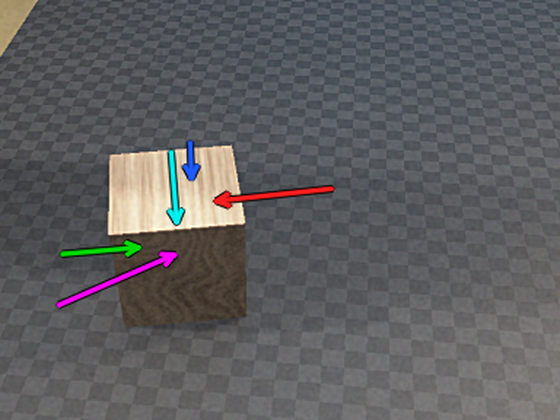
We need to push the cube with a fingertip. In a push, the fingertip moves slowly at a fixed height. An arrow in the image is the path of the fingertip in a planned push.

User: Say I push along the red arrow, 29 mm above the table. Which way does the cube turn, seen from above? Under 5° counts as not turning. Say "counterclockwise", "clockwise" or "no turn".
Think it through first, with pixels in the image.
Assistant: The push goes from [331, 188] to [216, 201].
In the image, it goes mostly left.
The center of mass is at [178, 236]. Projected to the push's height, it's at [177, 230].
The push's line passes above the center of mass.
Pushing left, above the center of mass, turns it counterclockwise.
Answer: counterclockwise
